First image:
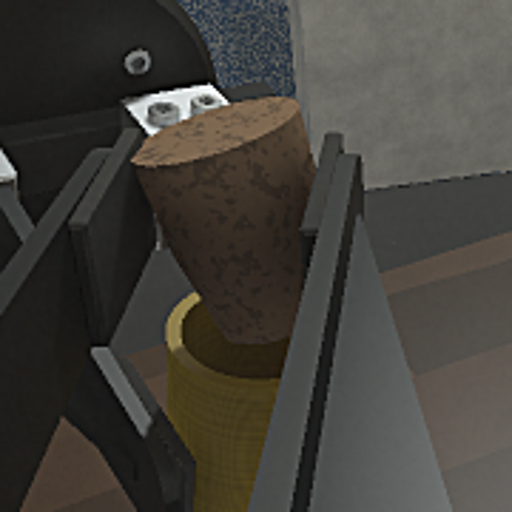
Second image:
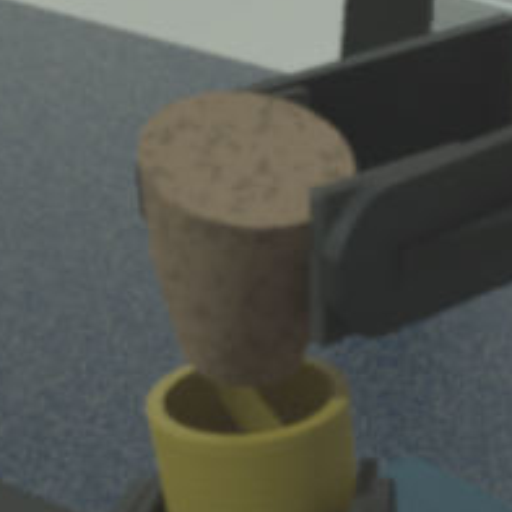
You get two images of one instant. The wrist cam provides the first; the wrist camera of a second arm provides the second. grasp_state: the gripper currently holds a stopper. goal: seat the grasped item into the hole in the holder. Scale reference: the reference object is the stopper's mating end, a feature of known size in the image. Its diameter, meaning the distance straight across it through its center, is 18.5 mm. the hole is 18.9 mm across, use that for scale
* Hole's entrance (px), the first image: (258, 329)
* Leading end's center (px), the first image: (279, 313)
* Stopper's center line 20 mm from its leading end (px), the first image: (225, 160)
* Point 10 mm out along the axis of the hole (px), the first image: (261, 263)
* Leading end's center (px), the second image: (243, 339)
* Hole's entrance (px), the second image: (249, 393)
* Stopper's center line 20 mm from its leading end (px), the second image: (247, 190)
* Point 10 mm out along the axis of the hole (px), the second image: (237, 308)
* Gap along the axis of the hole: 5 mm
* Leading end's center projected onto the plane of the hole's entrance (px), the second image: (249, 378)
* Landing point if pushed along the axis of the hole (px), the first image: (277, 344)

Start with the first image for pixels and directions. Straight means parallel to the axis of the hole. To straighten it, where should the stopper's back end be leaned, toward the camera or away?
It should be leaned toward the camera.

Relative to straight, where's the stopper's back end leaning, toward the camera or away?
It's leaning away from the camera.

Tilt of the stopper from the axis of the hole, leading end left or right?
Right

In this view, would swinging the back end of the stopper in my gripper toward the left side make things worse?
Yes

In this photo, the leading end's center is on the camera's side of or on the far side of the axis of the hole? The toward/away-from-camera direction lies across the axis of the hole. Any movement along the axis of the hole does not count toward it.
Camera's side

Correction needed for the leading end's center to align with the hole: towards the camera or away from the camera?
Away

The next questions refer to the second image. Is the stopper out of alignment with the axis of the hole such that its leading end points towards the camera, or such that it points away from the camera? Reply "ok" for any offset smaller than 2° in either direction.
Away

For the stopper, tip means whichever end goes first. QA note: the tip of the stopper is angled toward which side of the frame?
Left

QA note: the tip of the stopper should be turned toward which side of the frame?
Right
